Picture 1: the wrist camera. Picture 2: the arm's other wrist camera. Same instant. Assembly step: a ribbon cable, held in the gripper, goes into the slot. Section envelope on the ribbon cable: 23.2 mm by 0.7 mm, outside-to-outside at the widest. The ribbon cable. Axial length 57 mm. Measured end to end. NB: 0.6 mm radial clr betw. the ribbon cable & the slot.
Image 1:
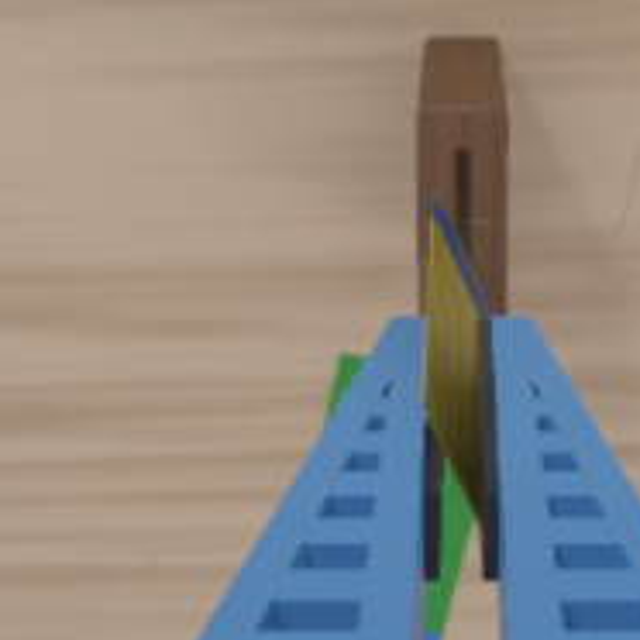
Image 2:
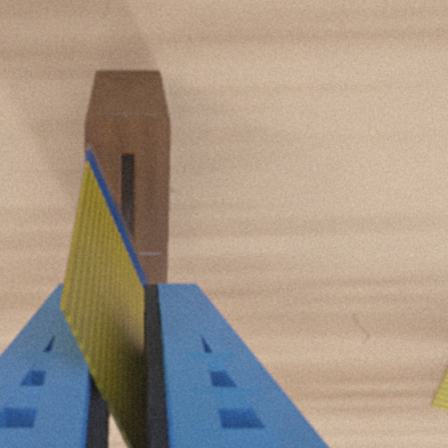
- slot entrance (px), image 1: (462, 237)
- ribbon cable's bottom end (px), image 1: (468, 265)
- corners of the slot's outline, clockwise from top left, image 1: (455, 150), (469, 150), (469, 322), (455, 322)
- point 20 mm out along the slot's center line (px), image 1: (462, 301)
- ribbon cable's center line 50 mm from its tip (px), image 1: (470, 468)
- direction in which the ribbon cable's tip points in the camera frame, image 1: [0.00, -0.26, 0.96]
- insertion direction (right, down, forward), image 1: [0.00, -0.26, 0.96]
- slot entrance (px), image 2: (127, 237)
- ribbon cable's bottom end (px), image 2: (121, 218)
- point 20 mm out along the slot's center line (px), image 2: (126, 289)
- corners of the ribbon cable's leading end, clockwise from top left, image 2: (88, 146), (92, 144), (152, 285), (148, 287)
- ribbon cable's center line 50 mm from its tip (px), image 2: (117, 383)
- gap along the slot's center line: 1.3 mm
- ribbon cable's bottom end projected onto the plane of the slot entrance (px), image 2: (121, 215)
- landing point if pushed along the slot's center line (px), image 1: (468, 261)

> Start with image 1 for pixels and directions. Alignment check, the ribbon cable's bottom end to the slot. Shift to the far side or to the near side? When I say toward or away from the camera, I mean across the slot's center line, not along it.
near side

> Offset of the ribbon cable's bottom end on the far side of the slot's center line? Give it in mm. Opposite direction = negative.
3.3

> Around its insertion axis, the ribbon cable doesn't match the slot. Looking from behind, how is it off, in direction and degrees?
Counter-clockwise by 22°

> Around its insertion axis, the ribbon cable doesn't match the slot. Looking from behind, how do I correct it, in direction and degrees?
Clockwise by 22°

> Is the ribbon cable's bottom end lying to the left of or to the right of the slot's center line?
right

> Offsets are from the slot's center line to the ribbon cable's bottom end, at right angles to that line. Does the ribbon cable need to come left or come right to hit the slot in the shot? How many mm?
Left, 0.8 mm

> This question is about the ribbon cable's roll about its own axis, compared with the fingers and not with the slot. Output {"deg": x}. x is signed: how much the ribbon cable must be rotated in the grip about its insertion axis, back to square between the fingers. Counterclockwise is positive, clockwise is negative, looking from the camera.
{"deg": -22}

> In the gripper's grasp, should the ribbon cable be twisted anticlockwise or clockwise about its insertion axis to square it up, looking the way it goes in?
Clockwise

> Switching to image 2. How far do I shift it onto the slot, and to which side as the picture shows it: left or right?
0.9 mm to the right

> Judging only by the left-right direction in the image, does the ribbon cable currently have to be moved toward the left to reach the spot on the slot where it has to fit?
No

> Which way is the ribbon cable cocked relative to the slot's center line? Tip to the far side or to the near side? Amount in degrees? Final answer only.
0 deg
